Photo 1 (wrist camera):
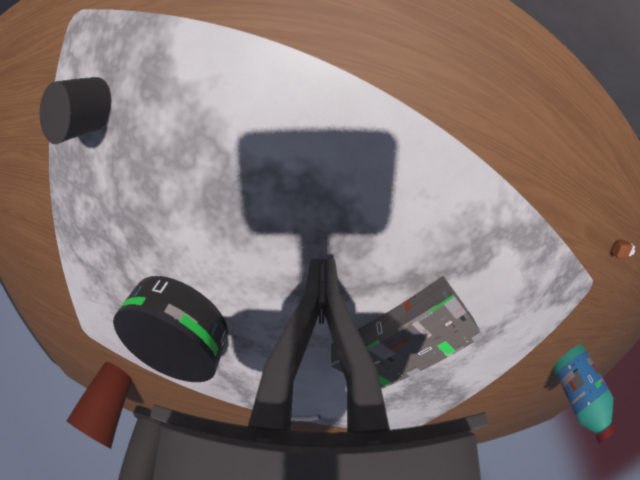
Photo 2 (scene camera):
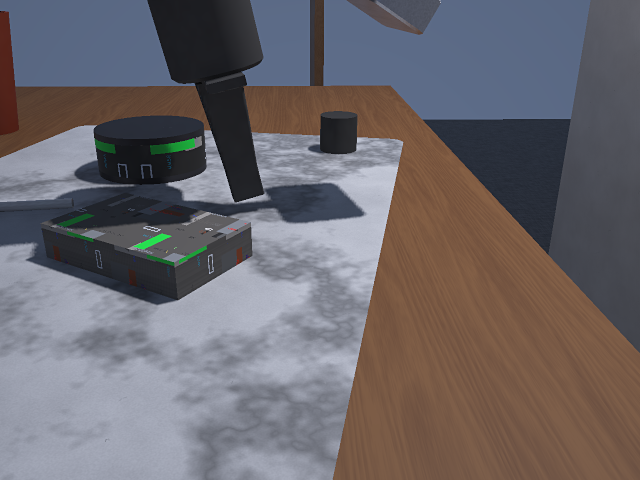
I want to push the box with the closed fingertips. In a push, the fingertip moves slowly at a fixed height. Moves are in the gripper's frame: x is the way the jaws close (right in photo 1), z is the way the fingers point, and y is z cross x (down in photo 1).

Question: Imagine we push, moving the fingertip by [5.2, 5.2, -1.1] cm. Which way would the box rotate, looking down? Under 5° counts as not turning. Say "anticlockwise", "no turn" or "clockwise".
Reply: no turn

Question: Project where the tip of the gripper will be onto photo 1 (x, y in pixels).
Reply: [397, 332]

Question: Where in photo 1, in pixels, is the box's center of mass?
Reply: [407, 343]
